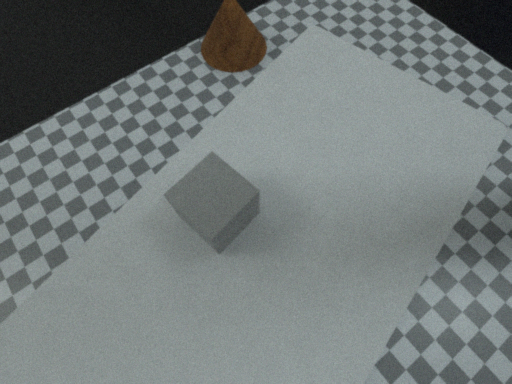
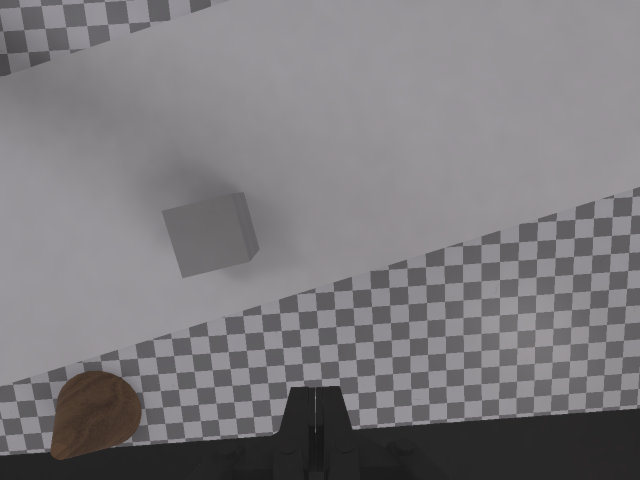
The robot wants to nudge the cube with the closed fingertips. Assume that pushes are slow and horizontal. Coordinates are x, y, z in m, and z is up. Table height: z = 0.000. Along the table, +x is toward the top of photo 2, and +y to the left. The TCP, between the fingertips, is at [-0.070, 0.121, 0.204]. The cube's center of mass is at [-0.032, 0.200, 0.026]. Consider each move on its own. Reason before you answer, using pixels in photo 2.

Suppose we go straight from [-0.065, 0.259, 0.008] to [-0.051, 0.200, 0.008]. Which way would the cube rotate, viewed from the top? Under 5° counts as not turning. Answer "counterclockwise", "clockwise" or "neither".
Center of mass: [215, 232]
Path: [154, 268] to [222, 251]
Looking along the push, its line passes 0.019 m right of the center of mass.
Pushing on the right turns it counterclockwise.
Answer: counterclockwise

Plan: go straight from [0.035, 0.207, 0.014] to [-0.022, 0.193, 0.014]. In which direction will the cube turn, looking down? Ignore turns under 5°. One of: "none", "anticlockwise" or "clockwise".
Center of mass: [215, 232]
Path: [207, 148] to [227, 218]
Looking along the push, its line passes 0.009 m left of the center of mass.
Pushing on the left turns it clockwise.
Answer: clockwise

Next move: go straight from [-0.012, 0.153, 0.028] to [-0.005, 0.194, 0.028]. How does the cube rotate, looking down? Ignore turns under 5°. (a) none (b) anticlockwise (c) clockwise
Center of mass: [215, 232]
Path: [273, 207] to [221, 198]
Looking along the push, its line passes 0.027 m right of the center of mass.
Pushing on the right turns it counterclockwise.
Answer: b
